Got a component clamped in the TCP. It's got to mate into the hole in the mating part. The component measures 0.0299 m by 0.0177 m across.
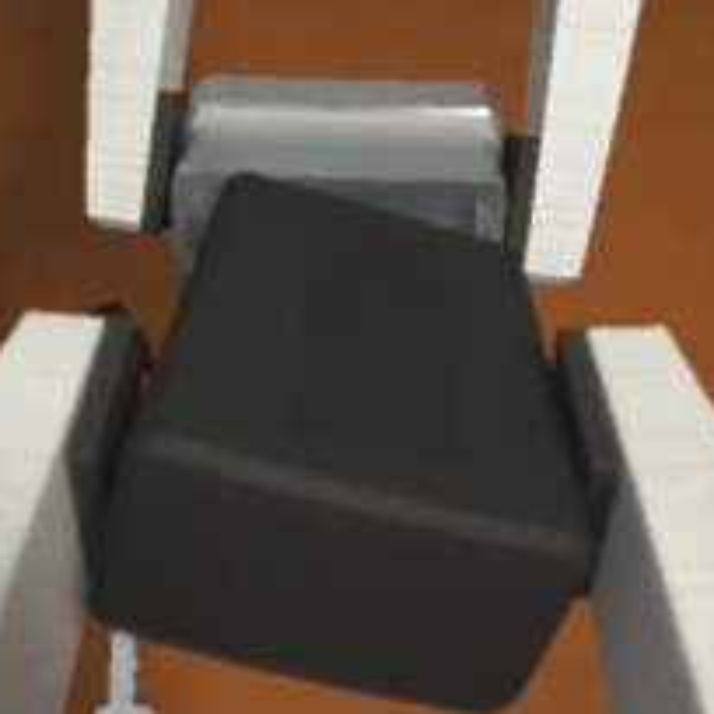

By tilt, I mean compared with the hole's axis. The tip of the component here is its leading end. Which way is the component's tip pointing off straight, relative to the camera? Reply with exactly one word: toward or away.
away
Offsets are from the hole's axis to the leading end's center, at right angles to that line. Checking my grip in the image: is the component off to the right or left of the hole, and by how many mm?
Right, 1.9 mm
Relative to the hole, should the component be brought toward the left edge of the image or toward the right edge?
It should be brought toward the left edge.
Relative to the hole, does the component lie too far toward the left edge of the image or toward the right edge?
It lies too far toward the right edge.
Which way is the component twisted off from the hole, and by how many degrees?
Clockwise, 15°
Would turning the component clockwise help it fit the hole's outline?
No.
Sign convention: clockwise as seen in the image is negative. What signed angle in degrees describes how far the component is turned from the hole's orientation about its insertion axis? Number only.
-15
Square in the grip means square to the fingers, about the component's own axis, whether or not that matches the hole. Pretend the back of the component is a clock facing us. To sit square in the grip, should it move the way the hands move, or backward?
It should move backward, 16°.
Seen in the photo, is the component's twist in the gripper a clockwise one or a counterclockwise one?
It's a clockwise twist.
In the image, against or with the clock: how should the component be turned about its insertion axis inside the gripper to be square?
against the clock
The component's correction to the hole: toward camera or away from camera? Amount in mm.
Away from camera, 3.4 mm.
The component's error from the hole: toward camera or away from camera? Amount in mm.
Toward camera, 3.4 mm.
